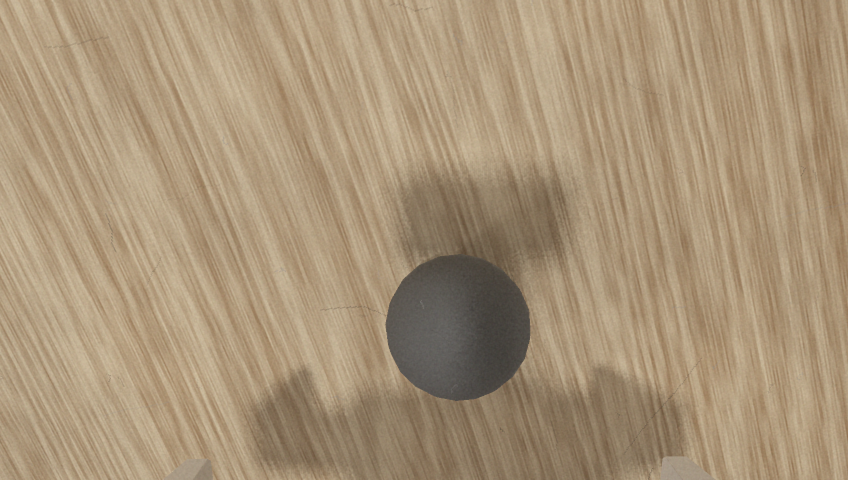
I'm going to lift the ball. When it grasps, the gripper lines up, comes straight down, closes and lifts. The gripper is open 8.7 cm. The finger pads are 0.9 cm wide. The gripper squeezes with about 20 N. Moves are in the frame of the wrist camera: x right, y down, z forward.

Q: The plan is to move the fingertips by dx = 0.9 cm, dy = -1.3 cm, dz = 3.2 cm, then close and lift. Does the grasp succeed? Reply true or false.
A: false

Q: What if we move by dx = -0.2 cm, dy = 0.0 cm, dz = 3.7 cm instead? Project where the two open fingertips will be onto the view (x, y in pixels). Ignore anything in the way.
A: (259, 418) and (595, 415)

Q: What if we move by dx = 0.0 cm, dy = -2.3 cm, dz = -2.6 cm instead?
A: (152, 393) and (733, 389)

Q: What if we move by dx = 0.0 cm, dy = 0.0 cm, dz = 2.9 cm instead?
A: (255, 428) and (612, 426)

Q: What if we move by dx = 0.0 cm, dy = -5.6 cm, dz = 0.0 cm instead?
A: (212, 192) and (660, 187)

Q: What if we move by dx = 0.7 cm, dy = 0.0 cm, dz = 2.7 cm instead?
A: (282, 430) and (643, 428)

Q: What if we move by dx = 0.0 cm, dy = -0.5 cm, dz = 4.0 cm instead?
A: (267, 397) and (598, 395)
